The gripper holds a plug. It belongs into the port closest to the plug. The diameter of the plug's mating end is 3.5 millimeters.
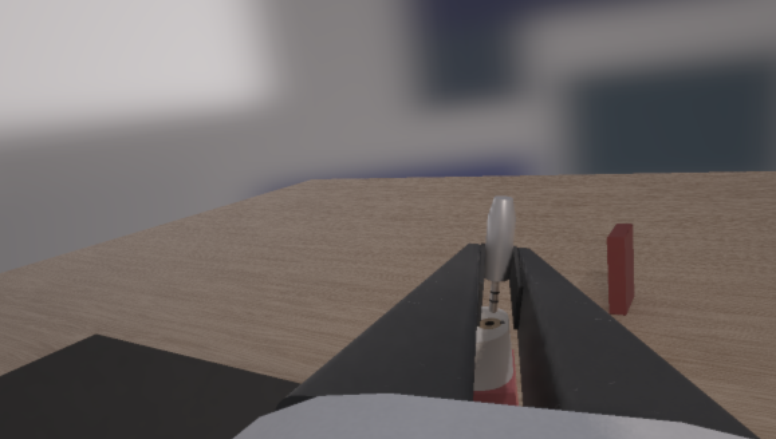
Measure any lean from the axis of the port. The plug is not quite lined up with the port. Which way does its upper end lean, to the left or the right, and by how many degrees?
To the right, 10°
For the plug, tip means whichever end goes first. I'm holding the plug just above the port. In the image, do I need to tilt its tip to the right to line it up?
Yes
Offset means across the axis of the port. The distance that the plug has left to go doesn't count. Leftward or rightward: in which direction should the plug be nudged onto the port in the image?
Leftward
